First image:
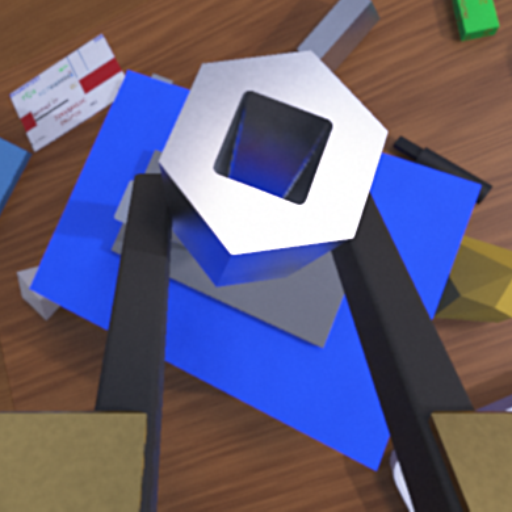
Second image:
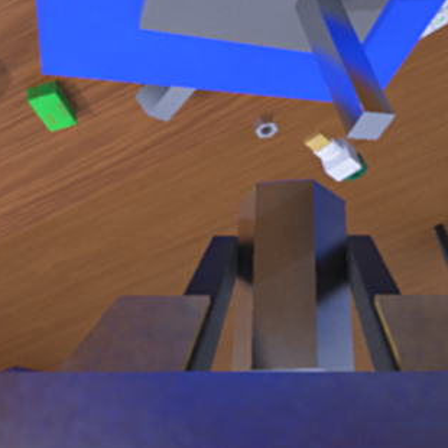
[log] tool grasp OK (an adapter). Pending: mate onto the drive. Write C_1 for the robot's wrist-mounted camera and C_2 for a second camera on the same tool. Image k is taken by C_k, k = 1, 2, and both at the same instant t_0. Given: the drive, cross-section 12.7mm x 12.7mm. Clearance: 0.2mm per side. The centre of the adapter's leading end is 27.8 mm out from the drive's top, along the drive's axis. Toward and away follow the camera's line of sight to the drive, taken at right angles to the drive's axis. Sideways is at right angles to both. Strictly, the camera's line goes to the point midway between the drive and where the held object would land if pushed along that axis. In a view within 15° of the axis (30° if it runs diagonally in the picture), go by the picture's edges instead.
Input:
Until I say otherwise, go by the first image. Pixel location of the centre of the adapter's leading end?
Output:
[241, 222]

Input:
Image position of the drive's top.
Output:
[139, 206]

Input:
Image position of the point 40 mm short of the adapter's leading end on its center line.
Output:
[264, 168]

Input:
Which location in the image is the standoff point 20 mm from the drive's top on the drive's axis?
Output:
[112, 193]

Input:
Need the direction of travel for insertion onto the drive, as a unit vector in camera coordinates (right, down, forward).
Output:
[0.26, 0.21, 0.94]

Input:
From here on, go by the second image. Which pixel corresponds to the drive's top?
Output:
[370, 126]

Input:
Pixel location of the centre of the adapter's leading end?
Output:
[291, 203]

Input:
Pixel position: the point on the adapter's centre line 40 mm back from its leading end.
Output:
[291, 340]

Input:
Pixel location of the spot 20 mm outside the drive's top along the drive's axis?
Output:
[391, 174]

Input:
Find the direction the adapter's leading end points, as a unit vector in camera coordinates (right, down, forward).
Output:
[0.00, -0.90, 0.44]

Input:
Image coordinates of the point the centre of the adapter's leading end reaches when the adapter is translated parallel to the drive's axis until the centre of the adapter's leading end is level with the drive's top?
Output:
[267, 129]

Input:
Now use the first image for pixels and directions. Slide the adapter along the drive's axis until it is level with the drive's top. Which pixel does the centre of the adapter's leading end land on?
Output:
[259, 236]

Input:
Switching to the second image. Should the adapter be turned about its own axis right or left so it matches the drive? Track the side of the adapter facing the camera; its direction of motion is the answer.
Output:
Right

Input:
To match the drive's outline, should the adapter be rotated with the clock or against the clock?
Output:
with

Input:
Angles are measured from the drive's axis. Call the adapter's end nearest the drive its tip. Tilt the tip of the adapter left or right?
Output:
Left

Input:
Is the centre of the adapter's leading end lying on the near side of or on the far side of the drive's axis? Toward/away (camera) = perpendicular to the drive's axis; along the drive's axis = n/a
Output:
Near side

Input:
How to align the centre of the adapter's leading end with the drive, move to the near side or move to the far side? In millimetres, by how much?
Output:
Far side, 19.1 mm

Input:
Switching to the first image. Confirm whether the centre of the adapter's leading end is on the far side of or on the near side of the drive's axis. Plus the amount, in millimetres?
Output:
Near side, 35.6 mm

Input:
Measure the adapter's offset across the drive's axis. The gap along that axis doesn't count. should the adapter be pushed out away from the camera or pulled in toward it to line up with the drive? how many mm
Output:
pushed out away from the camera, 35.6 mm

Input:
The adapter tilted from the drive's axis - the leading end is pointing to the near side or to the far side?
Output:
Far side

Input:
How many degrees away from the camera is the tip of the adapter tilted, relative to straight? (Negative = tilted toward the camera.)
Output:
12°
